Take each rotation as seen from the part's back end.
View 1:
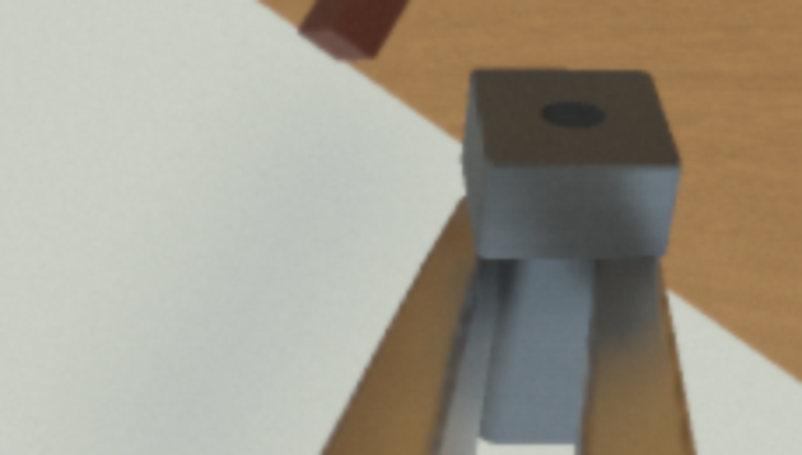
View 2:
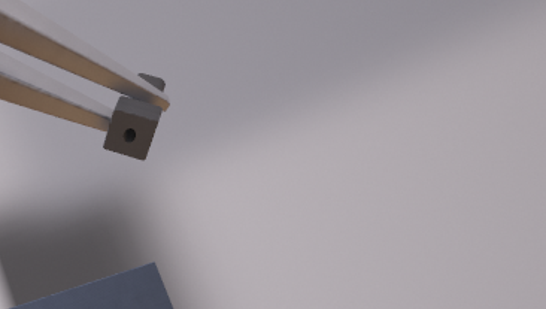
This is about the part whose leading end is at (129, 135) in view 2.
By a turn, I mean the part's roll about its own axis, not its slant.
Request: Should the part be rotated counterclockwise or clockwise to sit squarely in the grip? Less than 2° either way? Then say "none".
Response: counterclockwise
